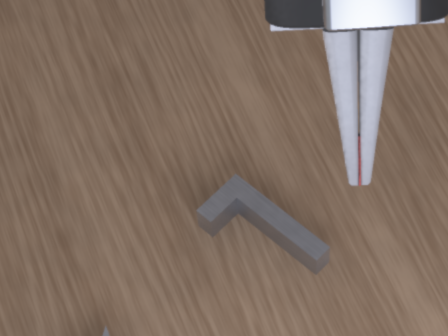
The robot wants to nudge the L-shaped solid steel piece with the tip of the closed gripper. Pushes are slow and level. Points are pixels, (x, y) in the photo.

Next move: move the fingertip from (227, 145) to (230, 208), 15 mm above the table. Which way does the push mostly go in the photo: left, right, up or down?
down

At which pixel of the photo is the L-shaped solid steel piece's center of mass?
(262, 221)

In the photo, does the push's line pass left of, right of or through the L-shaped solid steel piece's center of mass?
Left of it

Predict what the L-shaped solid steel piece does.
It slides, and turns counterclockwise by about 15° (seen from above).
